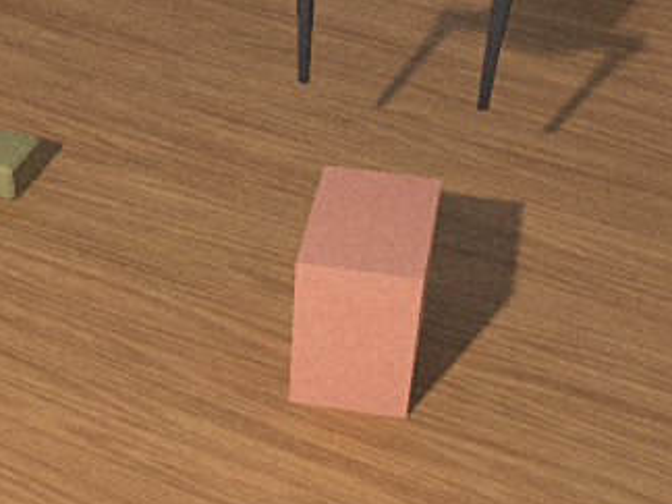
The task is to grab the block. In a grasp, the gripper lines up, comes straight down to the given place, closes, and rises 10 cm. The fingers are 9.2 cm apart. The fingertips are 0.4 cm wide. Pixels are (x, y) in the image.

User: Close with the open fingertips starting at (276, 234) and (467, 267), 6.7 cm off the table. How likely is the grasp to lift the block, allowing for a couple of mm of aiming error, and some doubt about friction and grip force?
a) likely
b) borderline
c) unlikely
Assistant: a
